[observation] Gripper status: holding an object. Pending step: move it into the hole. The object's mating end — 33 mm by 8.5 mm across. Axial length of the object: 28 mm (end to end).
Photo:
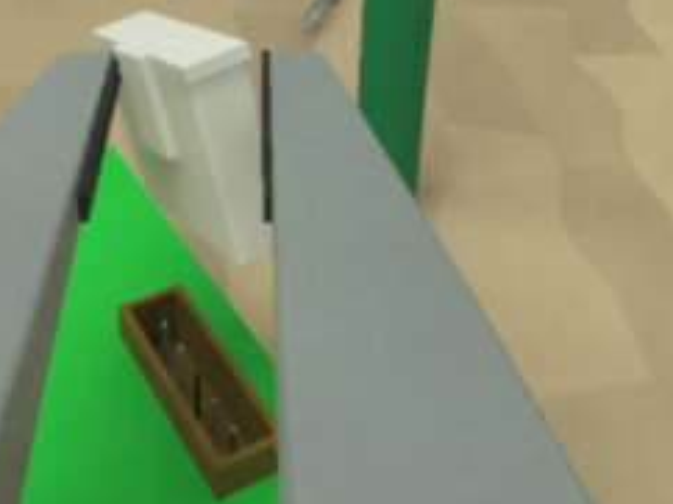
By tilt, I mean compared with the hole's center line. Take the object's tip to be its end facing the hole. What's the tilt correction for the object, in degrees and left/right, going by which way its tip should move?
14° left
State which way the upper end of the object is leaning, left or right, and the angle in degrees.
Left, 14 degrees
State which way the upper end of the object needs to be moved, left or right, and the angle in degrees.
Right, 14 degrees
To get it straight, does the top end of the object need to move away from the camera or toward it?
Toward
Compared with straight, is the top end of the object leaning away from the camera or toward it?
Away
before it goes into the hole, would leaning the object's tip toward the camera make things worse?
yes
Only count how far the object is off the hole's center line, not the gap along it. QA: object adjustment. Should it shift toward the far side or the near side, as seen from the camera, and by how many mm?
Near side, 1.3 mm
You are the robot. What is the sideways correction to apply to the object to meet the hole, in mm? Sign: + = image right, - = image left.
-3.3 mm
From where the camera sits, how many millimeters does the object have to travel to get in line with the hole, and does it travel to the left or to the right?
3.3 mm, to the left
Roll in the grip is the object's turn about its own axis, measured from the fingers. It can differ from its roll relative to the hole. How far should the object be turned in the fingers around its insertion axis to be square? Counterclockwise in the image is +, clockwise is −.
-28°
